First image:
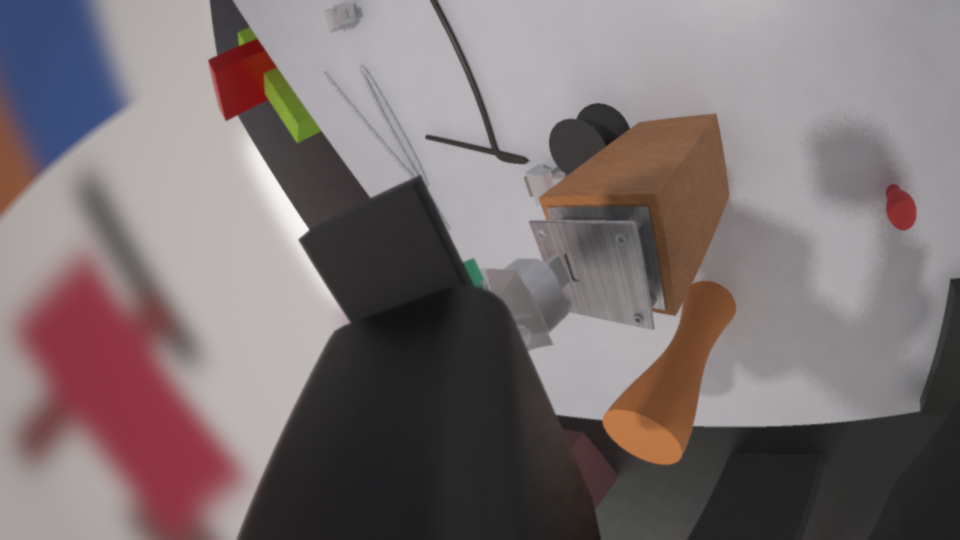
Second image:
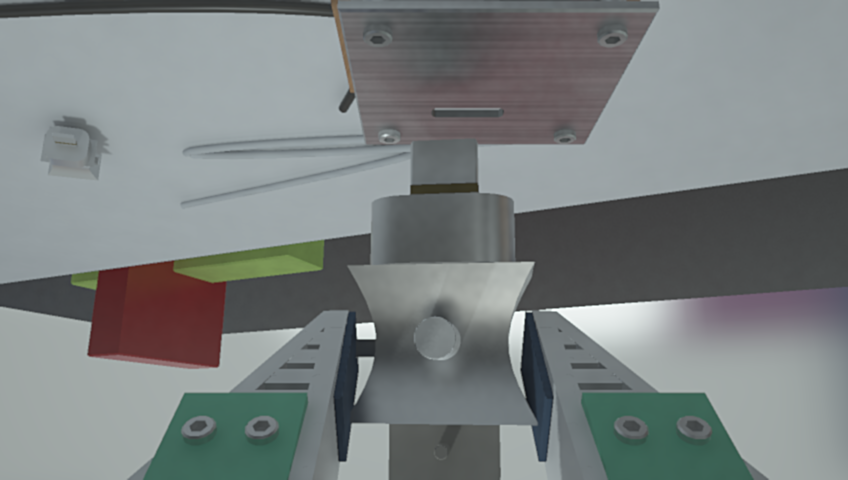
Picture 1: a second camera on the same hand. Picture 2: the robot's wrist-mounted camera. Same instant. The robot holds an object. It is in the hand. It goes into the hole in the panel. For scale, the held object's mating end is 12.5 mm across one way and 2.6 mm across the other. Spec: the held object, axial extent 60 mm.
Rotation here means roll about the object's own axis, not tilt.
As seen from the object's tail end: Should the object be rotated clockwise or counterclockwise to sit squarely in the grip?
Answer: clockwise
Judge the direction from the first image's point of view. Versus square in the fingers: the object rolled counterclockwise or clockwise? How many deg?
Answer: counterclockwise, 7°
